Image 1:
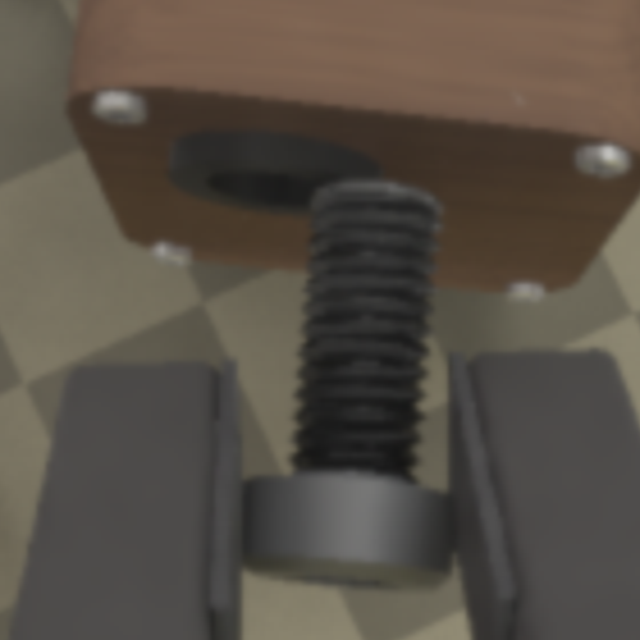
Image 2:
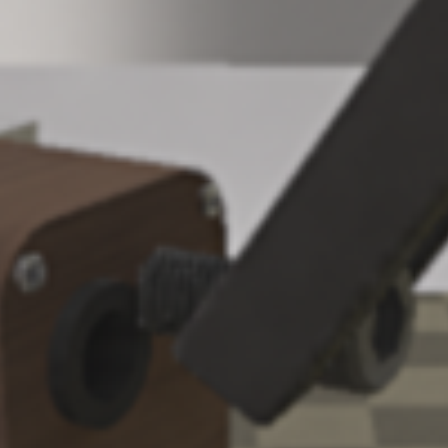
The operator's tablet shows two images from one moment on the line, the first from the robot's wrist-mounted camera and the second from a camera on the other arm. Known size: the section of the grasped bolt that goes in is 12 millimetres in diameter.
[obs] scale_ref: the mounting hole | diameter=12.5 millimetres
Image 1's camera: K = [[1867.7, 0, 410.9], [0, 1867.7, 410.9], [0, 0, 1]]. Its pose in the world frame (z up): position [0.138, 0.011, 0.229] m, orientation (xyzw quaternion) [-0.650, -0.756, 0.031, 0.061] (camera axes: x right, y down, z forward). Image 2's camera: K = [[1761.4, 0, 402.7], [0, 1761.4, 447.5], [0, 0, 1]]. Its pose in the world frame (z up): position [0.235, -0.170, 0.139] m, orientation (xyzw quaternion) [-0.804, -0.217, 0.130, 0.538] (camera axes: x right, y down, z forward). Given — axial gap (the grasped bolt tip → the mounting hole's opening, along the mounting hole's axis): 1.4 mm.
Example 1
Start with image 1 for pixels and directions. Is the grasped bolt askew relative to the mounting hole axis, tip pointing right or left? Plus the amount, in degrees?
left, 0.7°
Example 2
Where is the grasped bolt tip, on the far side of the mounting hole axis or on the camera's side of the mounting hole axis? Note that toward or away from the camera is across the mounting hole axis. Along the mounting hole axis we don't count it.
camera's side
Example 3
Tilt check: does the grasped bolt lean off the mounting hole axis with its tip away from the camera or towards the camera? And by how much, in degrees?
away, 1.9°
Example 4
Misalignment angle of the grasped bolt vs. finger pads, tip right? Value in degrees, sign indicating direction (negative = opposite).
7.2
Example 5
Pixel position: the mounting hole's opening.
(274,190)
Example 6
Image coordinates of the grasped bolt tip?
(378,198)
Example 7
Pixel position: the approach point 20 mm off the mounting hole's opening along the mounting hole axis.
(250,404)
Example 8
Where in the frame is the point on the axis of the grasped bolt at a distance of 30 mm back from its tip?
(348,534)
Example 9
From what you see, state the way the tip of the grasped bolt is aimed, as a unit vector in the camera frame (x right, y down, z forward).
[0.08, -0.98, 0.16]
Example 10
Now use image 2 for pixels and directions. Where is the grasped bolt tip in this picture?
(158,291)
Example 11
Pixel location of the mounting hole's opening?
(110,356)
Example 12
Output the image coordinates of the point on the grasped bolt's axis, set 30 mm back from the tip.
(359,320)
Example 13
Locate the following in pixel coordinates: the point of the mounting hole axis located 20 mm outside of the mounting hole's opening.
(241,383)
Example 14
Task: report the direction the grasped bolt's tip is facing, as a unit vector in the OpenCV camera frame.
[-0.90, -0.16, 0.41]
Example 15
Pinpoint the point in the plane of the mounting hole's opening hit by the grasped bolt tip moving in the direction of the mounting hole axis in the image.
(150,289)
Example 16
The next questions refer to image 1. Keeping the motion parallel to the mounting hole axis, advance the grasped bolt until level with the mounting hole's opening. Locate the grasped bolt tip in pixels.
(379,183)
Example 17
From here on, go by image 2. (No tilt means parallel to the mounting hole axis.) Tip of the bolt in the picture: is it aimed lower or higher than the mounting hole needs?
lower
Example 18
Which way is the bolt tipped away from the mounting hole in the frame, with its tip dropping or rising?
dropping
